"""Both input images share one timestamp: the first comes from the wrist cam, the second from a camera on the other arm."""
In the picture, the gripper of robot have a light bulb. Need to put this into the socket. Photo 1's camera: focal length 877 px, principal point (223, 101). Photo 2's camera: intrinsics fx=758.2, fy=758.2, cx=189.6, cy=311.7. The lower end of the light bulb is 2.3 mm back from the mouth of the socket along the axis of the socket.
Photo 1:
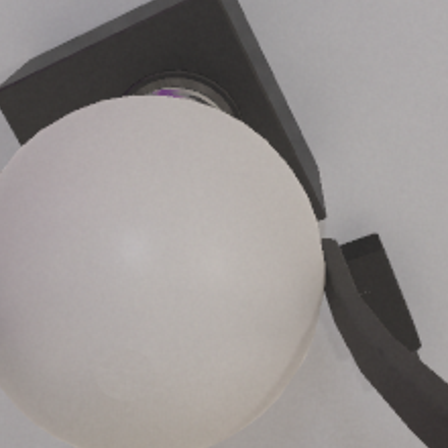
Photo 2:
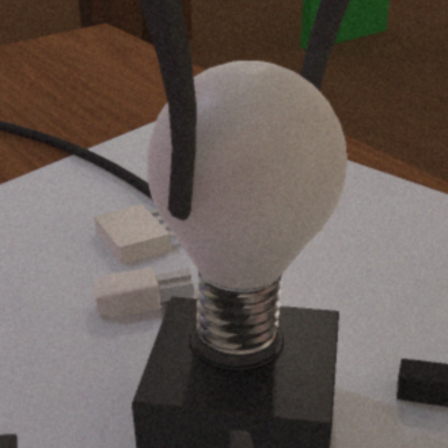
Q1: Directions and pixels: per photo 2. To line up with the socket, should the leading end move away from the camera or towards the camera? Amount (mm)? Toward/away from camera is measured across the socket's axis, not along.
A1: 0 mm
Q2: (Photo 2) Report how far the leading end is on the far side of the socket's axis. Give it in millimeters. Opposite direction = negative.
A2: 0
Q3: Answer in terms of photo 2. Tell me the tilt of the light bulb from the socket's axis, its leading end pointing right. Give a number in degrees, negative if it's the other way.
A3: -2
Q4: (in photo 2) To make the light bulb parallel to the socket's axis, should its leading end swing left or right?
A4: right
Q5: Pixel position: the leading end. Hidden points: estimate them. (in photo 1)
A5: (176, 140)
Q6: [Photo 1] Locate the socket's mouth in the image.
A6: (177, 137)
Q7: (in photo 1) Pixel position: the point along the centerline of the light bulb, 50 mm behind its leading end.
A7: (153, 246)
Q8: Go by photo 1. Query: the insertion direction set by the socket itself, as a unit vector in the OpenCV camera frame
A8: [0.04, -0.27, 0.96]
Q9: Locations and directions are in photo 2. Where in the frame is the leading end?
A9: (236, 332)
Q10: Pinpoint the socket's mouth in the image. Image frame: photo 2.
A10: (236, 338)
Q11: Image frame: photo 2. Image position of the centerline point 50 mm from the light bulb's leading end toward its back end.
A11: (244, 192)
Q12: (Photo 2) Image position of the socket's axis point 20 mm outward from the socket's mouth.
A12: (236, 286)
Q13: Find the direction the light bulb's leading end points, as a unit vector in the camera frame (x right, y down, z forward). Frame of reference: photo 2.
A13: [-0.01, 0.80, 0.60]
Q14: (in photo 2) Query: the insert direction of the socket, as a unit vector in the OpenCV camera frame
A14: [0.03, 0.80, 0.59]
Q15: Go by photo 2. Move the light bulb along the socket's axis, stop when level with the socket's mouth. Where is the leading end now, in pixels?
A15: (236, 338)
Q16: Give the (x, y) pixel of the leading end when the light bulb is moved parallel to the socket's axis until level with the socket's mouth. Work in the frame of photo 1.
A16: (177, 137)
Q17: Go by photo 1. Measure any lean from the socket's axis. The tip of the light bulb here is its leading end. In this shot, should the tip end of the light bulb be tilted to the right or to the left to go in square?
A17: It should be tilted to the right.
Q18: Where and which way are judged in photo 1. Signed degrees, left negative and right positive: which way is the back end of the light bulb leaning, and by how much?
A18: +2°
